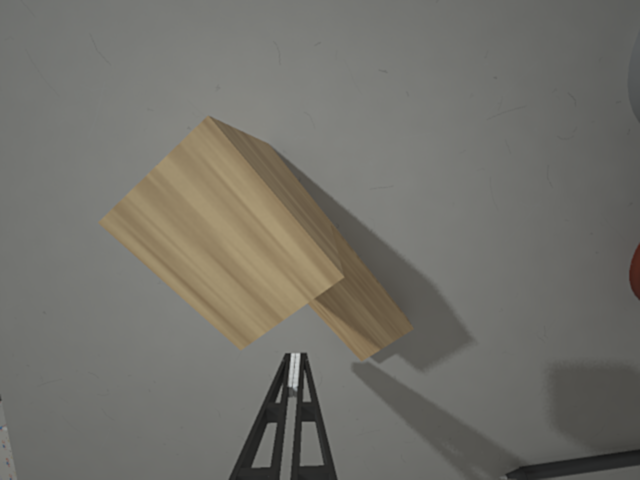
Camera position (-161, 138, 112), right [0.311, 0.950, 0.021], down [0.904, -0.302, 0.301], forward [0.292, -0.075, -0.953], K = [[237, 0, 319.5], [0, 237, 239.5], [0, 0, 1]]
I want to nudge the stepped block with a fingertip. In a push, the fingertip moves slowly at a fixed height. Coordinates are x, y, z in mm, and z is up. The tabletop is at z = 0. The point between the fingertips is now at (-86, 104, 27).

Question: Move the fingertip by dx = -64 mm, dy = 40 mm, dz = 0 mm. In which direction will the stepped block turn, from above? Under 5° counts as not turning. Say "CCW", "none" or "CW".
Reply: CCW

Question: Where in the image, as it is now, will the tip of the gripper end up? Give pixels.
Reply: (342, 192)

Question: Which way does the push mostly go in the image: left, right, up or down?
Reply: up

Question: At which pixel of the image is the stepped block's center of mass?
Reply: (283, 241)

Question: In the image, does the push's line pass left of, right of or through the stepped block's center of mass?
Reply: Right of it
